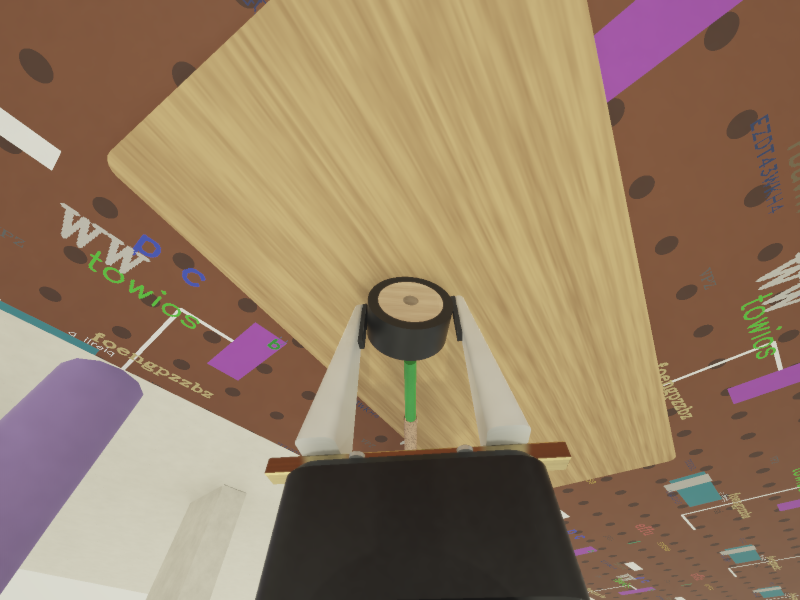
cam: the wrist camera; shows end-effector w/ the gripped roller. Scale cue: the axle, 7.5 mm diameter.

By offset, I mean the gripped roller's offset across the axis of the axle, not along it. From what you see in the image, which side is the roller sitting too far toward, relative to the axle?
The left

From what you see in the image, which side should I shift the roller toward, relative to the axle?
The right

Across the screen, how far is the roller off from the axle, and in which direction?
1.8 mm to the left

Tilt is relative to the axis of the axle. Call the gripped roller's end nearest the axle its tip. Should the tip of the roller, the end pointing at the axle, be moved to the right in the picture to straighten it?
Yes
